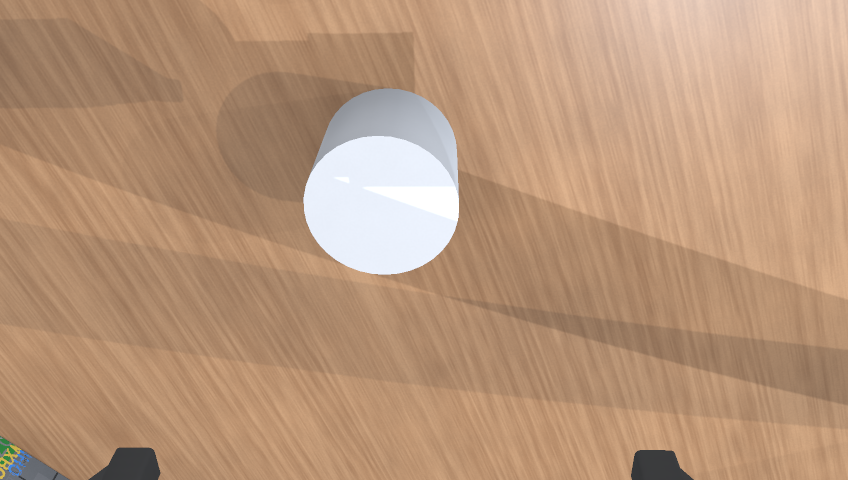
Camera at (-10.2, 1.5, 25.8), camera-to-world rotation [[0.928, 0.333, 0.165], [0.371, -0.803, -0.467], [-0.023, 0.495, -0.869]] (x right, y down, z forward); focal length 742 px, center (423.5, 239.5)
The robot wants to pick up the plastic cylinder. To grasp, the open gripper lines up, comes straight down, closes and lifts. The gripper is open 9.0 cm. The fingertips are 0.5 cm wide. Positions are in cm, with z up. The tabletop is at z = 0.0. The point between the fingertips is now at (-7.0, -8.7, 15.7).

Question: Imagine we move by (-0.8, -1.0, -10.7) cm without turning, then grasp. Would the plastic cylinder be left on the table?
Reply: Yes
